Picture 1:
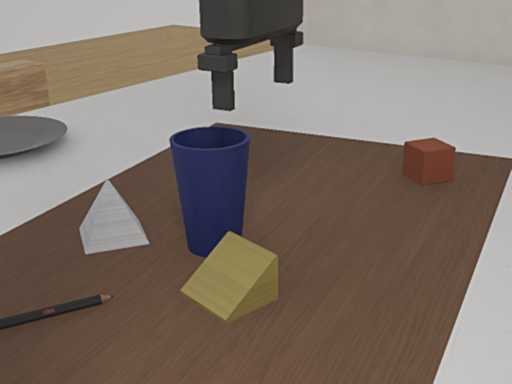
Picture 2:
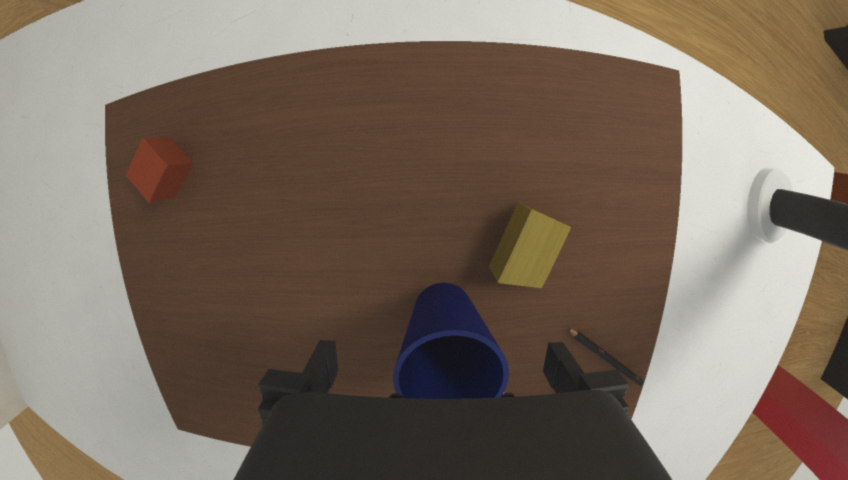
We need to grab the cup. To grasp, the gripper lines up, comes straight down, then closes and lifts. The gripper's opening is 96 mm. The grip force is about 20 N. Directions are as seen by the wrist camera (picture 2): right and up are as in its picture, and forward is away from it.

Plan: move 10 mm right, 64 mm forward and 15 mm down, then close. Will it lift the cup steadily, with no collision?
Yes

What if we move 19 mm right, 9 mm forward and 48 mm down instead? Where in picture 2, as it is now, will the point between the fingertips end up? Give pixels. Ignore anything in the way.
[477, 436]

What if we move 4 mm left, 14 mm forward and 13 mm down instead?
[433, 374]
